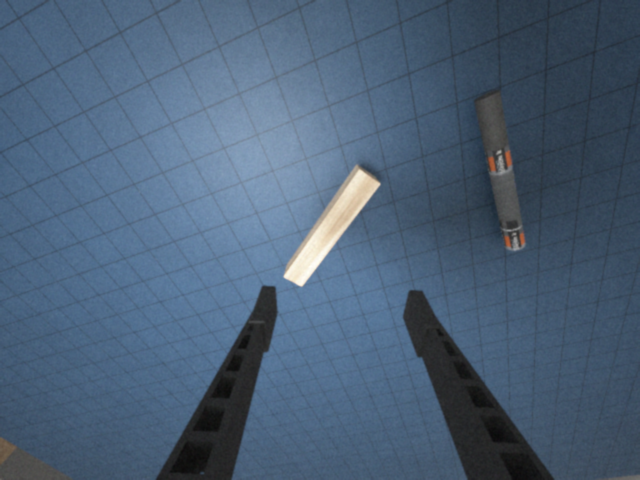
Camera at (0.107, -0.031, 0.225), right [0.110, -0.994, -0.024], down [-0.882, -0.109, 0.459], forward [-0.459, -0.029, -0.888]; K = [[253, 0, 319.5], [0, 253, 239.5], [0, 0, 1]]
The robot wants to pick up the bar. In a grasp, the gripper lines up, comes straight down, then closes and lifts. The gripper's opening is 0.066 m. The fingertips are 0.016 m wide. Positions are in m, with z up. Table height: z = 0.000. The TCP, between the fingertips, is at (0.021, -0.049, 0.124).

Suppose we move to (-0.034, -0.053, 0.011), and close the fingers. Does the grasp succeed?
No.

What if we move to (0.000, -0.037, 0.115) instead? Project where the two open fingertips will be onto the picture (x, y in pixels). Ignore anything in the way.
(256, 314) and (369, 317)

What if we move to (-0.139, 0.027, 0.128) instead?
(172, 449) and (255, 453)
